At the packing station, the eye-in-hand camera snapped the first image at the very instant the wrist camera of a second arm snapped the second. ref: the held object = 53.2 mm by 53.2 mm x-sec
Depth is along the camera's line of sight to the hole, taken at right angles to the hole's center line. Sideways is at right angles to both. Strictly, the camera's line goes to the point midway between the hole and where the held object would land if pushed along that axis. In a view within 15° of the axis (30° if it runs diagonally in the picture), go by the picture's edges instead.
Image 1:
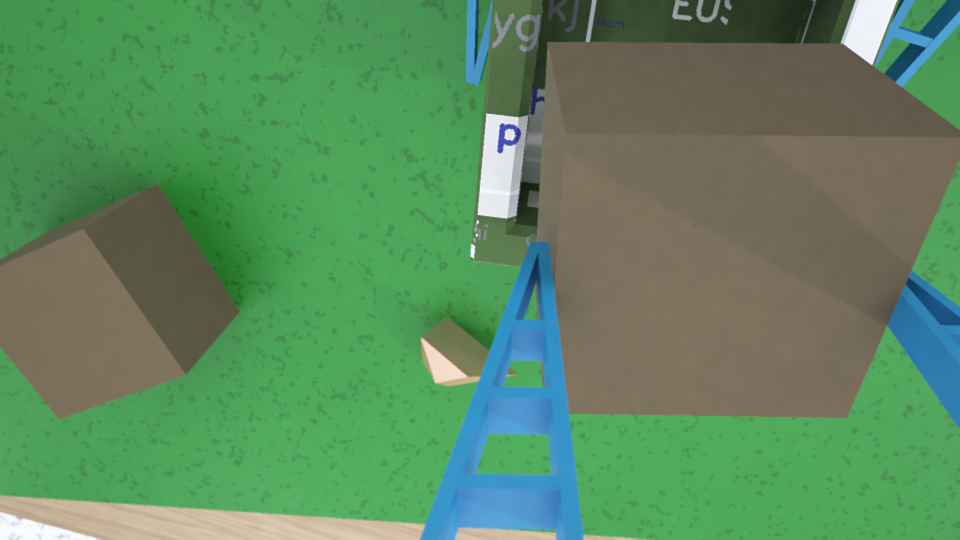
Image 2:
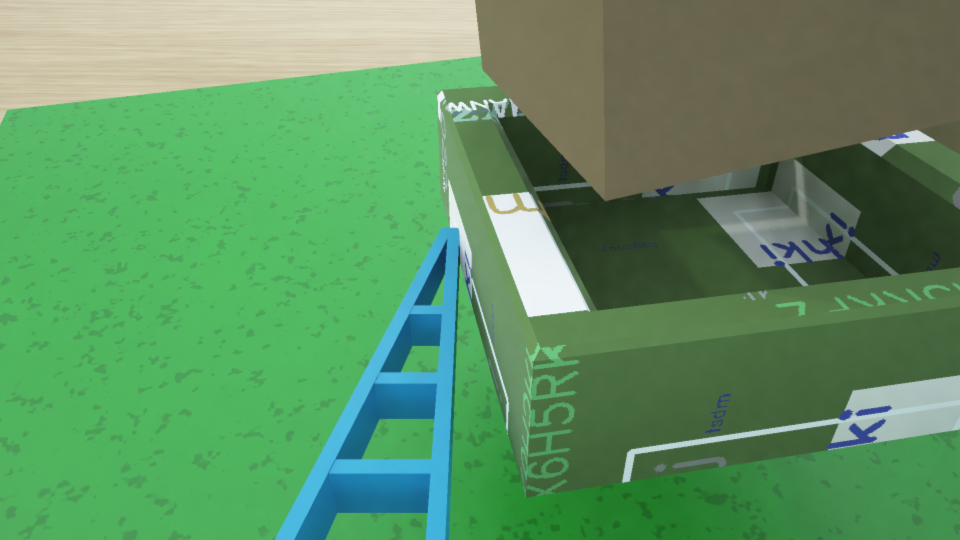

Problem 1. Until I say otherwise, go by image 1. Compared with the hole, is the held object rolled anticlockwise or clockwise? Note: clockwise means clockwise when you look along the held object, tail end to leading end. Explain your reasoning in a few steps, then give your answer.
Across its leading end, its midline runs from [540, 173] to [803, 176]
Matched to the hole, that would run from [541, 164] to [800, 185]
So it's rolled about 4° anticlockwise
Final answer: anticlockwise
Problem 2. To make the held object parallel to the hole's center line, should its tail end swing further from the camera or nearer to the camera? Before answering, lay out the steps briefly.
If it were straight, the held object would be seen about 25° from end-on
It's seen about 30° from end-on
Its tail end leans 30 - 25 = 5° further from the camera, so its leading end points nearer to the camera
Final answer: nearer
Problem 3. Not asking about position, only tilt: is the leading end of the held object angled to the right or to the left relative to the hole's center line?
left
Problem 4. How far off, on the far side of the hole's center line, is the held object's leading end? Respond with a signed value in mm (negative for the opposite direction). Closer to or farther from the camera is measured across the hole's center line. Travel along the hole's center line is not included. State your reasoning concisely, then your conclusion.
Image 1: leading end at [671, 174], hole at [662, 127]
Image 2: leading end at [701, 85], hole at [721, 164]
Let g be the gap along the axis, d the offset away from image 1's camera, and s the offset to the right in image 1
s ≈ -0.9 mm
In image 1 it looks 9.6 mm out along the axis: 0.36 g + 0.93 d + 0.01 s = 9.6
In image 2 it looks 10.8 mm out along the axis: 0.91 g + 0.22 d - 0.36 s = 10.8
Solving: g = 9.9 mm, d = 6.5 mm
Final answer: 6.5
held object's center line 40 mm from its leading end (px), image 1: [724, 293]
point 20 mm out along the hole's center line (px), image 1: [673, 165]
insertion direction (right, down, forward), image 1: [0.12, -0.52, 0.84]
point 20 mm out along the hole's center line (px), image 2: [750, 27]
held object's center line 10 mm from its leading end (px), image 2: [706, 15]
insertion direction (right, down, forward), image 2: [0.00, 0.82, 0.57]
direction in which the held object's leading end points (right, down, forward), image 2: [0.11, 0.83, 0.55]
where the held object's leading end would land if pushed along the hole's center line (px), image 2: [689, 148]
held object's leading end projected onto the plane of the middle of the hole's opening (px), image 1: [666, 155]
